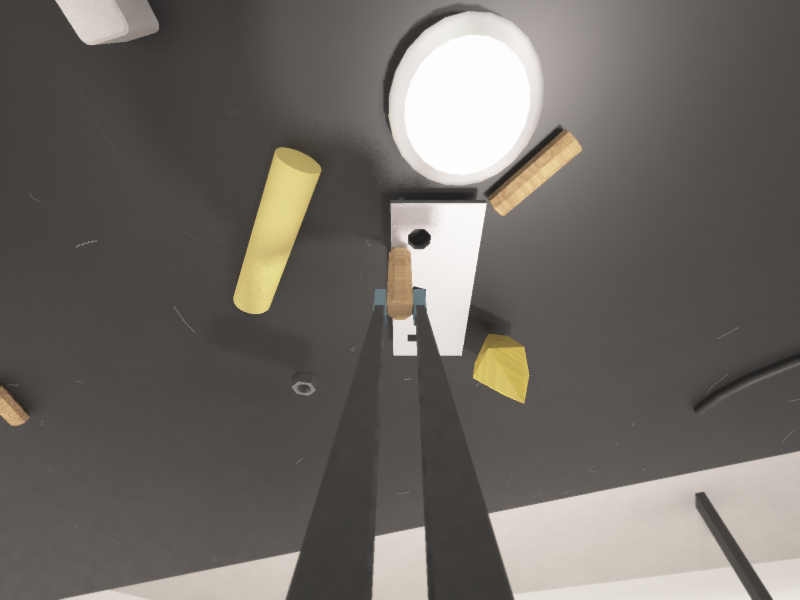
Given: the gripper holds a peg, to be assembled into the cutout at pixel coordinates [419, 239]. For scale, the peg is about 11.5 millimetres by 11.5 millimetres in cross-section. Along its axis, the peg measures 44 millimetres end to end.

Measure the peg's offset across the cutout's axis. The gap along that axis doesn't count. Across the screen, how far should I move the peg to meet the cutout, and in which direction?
10.5 mm to the right
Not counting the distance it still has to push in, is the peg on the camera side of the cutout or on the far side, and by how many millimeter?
On the far side, 9.3 mm.
